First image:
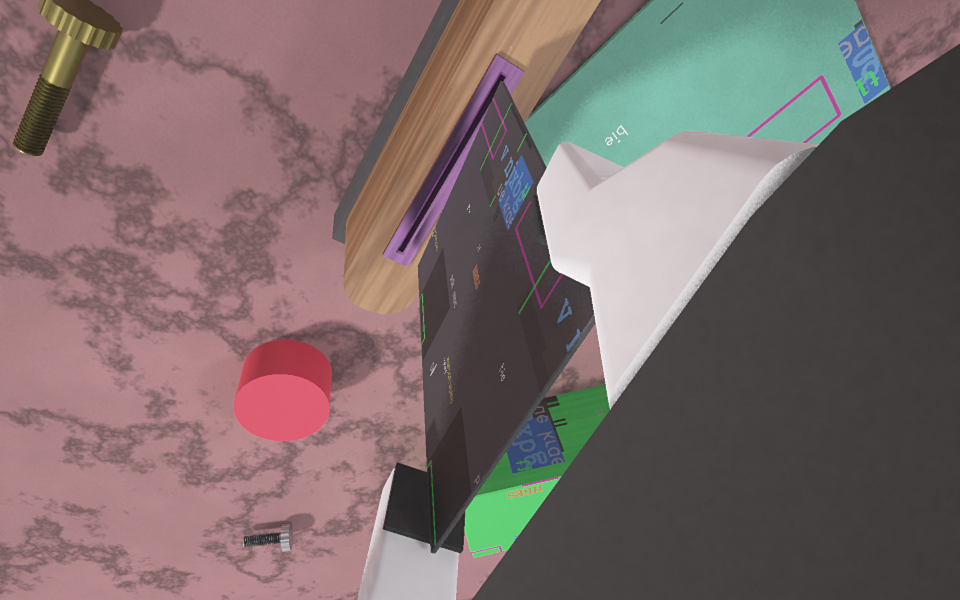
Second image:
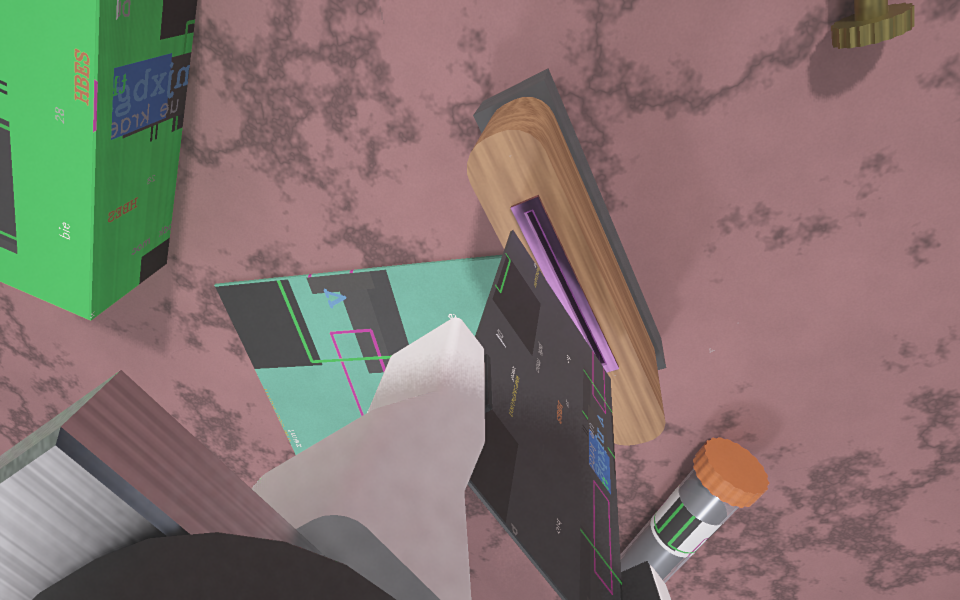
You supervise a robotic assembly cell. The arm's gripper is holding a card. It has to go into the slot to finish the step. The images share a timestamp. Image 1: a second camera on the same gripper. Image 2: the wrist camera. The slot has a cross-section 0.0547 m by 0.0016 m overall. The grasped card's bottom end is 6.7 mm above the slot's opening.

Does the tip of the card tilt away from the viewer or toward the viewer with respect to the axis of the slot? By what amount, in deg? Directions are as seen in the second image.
away, 3.9°

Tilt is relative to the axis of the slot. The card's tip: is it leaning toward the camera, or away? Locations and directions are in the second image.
away

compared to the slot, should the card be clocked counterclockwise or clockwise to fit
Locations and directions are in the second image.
clockwise

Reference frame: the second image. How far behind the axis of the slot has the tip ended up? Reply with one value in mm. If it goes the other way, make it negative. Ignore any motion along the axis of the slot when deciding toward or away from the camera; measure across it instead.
0.9

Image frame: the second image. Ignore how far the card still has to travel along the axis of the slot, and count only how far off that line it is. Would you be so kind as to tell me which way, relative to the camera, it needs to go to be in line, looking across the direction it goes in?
Toward the camera

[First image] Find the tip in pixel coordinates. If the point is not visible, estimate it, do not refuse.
[456, 182]

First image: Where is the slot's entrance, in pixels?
[448, 170]

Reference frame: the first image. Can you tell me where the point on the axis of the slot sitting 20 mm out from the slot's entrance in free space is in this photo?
[458, 202]

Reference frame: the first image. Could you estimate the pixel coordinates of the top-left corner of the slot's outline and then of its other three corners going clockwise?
[499, 77], [504, 80], [404, 251], [399, 249]

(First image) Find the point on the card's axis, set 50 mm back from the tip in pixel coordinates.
[477, 296]

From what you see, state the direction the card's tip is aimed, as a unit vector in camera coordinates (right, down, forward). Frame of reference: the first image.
[-0.10, -0.60, 0.80]

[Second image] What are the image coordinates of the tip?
[563, 308]

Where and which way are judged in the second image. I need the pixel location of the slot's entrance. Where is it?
[568, 293]

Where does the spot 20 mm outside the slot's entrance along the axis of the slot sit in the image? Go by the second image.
[565, 332]

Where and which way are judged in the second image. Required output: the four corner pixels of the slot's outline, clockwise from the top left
[527, 216], [533, 214], [604, 361], [599, 363]

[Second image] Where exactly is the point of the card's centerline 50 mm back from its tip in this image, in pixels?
[553, 421]

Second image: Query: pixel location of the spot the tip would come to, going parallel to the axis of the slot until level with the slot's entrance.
[564, 295]

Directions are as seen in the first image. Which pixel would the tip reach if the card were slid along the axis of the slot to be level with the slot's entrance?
[453, 172]

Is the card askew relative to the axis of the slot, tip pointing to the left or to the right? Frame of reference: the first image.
right
